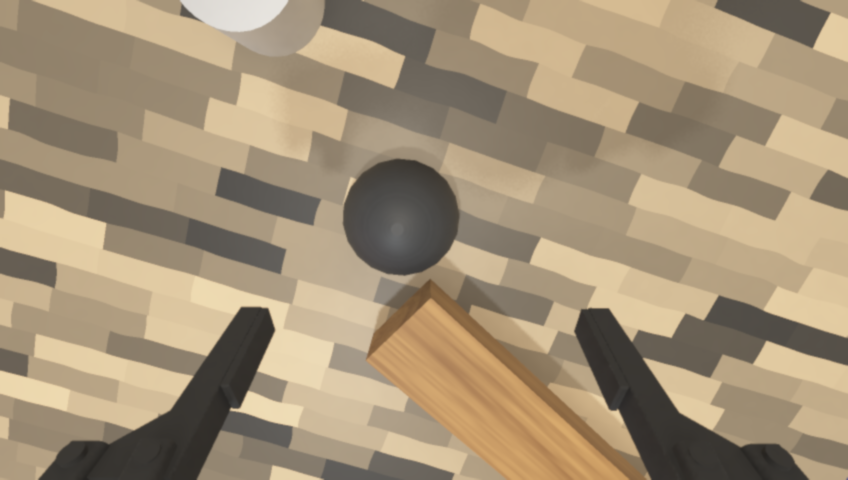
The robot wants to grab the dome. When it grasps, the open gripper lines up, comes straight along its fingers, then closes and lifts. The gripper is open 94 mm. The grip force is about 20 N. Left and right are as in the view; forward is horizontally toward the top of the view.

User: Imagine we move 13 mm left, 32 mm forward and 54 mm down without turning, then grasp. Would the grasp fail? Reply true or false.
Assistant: true

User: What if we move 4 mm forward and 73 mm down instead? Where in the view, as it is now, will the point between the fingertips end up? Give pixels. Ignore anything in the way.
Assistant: (424, 246)

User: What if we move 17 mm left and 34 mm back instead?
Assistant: (372, 412)

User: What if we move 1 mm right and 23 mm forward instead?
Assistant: (426, 245)

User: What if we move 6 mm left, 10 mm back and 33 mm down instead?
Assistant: (409, 305)

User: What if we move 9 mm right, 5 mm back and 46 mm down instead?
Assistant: (445, 282)

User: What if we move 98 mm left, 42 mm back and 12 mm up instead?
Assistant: (103, 462)
